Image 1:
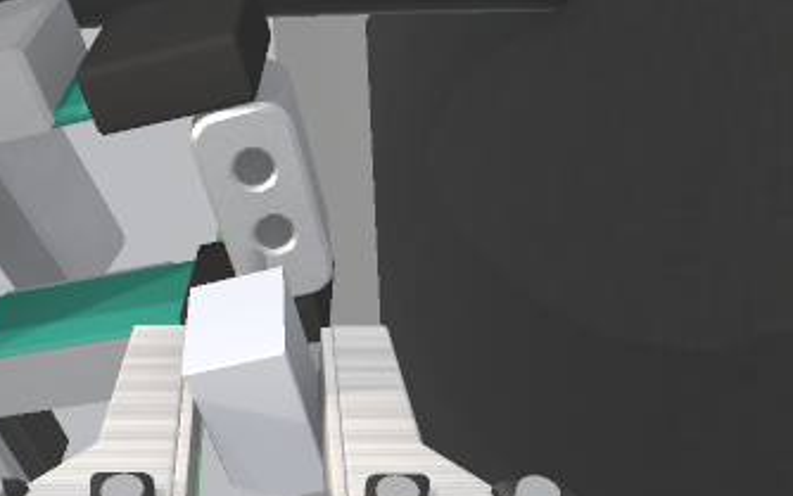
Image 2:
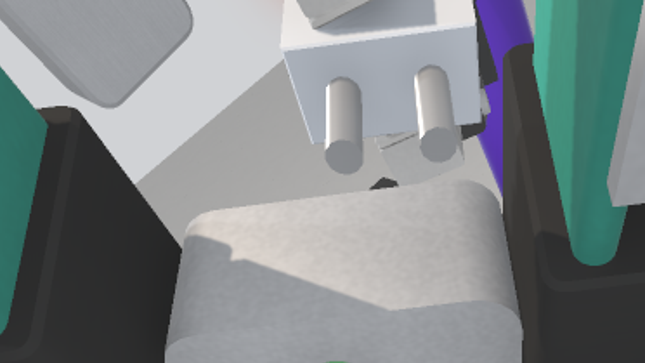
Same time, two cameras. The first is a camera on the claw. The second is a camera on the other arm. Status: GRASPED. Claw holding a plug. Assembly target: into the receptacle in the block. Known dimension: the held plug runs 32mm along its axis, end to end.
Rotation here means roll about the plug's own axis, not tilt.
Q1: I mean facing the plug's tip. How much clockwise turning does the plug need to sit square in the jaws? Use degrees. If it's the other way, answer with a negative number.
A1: -16
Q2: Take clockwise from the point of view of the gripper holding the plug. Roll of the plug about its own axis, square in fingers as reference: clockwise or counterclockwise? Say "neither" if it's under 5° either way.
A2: Counterclockwise
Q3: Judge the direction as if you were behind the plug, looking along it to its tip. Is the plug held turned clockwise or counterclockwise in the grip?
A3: Counterclockwise
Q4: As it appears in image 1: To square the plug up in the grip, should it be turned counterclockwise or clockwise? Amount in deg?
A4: Clockwise, 16°
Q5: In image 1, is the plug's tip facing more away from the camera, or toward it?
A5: Away
